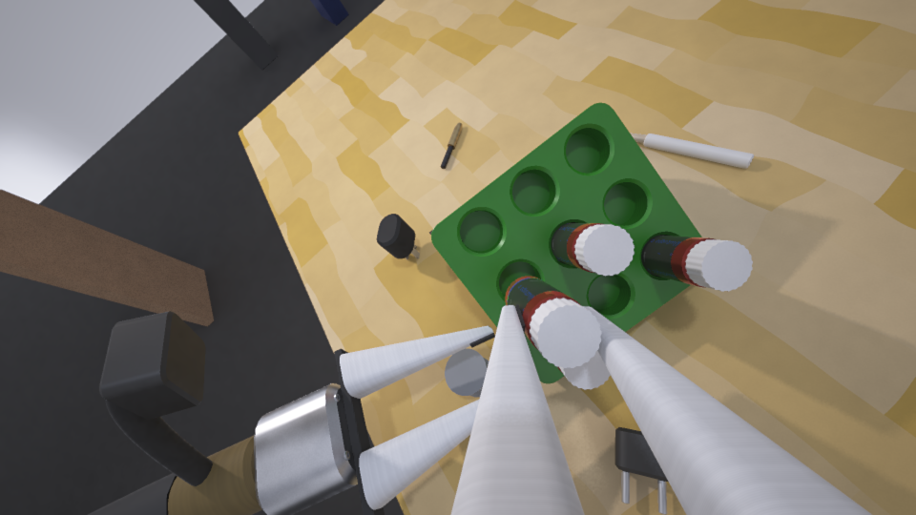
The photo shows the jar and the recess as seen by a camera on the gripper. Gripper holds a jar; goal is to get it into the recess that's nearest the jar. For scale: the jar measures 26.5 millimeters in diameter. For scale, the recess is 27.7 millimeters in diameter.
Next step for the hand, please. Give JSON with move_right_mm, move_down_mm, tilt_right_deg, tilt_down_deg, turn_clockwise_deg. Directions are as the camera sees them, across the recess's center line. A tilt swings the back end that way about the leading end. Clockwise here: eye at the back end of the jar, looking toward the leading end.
{"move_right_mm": 0.2, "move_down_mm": -4.7, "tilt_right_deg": -2, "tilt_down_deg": 0, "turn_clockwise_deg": 0}
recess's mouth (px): (520, 283)
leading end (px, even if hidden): (527, 297)
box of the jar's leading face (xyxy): [508, 278, 546, 316]
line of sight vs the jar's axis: 18°
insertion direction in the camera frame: [0.00, -0.10, 0.99]
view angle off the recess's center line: 14°
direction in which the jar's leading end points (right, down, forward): [-0.04, -0.10, 0.99]
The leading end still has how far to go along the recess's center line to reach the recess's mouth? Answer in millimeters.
Hard to tell when looking along the axis: roughly 19 to 42 mm. A side view would settle it.
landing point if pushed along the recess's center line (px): (520, 290)
